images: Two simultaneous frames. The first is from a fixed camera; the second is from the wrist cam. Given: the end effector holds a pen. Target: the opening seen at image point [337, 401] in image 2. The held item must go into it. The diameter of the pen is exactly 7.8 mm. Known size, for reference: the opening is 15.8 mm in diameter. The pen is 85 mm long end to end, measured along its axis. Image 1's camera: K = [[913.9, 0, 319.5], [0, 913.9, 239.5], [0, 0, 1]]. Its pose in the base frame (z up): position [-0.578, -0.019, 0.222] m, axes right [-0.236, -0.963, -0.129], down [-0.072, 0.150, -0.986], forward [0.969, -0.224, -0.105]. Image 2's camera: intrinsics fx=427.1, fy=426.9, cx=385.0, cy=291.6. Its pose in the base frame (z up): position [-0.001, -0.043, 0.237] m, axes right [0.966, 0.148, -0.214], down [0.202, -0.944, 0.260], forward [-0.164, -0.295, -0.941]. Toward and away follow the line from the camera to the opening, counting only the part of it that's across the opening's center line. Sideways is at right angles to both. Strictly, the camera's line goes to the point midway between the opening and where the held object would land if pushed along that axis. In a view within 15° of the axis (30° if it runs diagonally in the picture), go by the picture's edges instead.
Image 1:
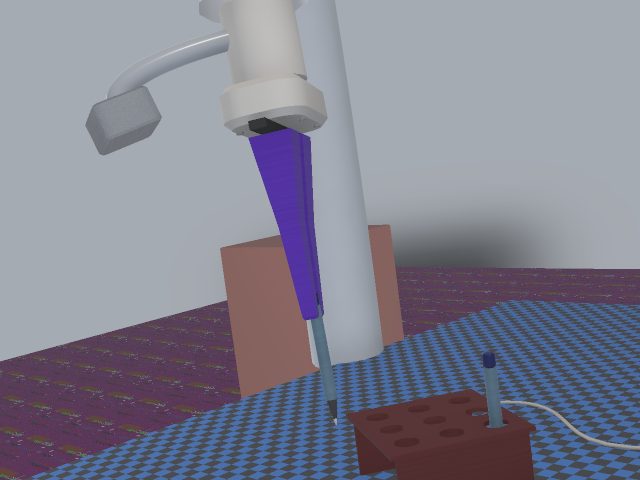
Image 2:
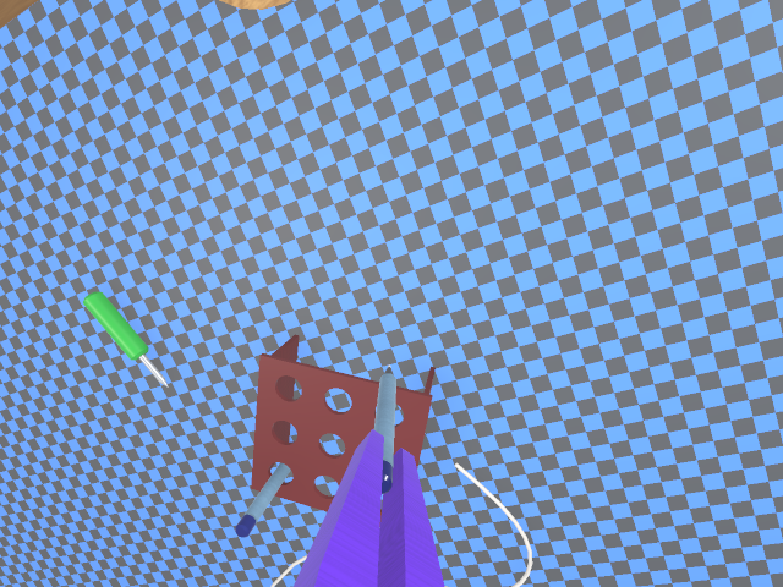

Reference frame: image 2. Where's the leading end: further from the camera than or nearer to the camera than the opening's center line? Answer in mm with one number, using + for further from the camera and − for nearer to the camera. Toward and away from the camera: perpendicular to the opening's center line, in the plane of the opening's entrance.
-35.2
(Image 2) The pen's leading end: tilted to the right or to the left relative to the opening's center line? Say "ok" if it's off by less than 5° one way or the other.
left
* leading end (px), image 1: [336, 424]
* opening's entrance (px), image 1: [391, 429]
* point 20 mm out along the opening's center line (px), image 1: [387, 397]
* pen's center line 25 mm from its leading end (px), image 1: [329, 385]
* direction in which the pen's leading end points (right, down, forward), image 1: [0.18, 0.98, -0.06]
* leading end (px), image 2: [389, 365]
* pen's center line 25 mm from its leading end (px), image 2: [387, 390]
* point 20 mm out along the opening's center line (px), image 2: [324, 421]
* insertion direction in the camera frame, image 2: [0.21, -0.26, 0.94]
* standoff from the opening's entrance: 1.7 mm
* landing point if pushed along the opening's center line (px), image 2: [390, 364]
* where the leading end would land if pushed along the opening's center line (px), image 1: [336, 427]
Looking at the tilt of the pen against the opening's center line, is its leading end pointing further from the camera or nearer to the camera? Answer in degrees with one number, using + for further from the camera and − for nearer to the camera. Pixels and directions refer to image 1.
-9
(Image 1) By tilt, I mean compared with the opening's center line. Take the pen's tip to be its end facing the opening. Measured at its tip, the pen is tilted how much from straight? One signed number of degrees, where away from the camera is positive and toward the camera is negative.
-9°
